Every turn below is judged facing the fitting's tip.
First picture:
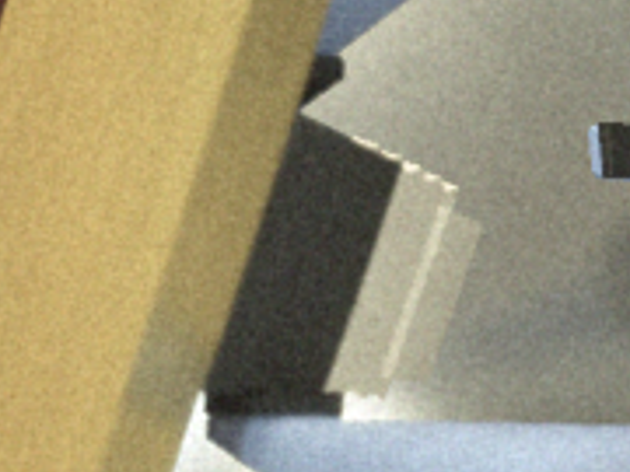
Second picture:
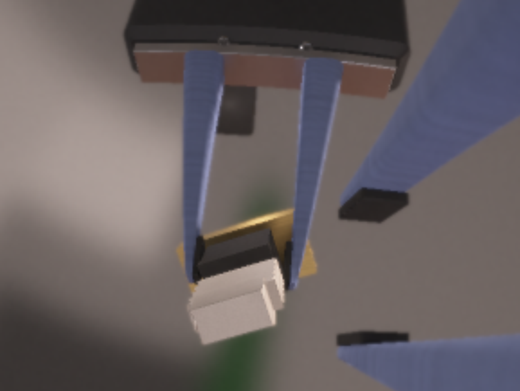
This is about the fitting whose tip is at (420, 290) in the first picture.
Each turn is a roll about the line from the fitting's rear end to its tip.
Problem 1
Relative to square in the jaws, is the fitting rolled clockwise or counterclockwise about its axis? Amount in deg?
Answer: Counterclockwise, 21°

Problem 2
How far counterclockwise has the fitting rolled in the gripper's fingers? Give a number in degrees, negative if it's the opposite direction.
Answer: 21
